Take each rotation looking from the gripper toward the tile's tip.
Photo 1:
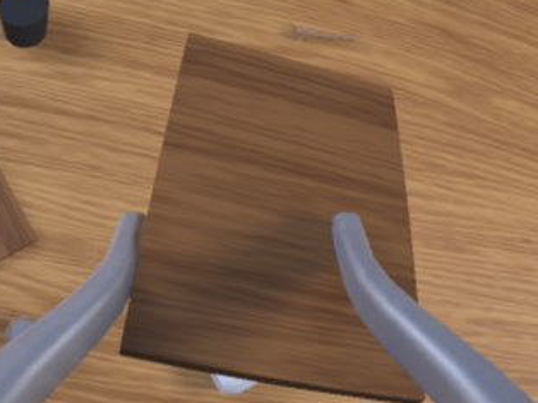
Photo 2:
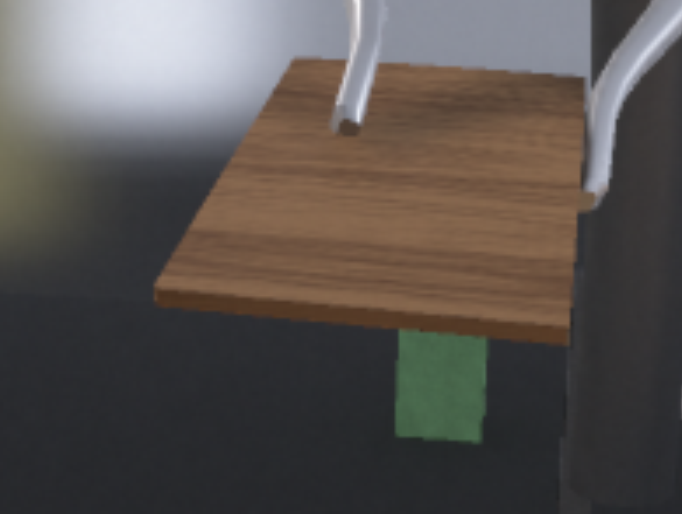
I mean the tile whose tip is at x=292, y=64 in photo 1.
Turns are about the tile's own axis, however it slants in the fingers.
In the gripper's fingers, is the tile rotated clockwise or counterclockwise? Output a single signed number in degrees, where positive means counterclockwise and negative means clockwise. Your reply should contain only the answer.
-15
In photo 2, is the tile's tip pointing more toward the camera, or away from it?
Toward
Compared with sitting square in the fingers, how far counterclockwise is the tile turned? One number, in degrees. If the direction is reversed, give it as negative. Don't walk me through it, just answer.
-15
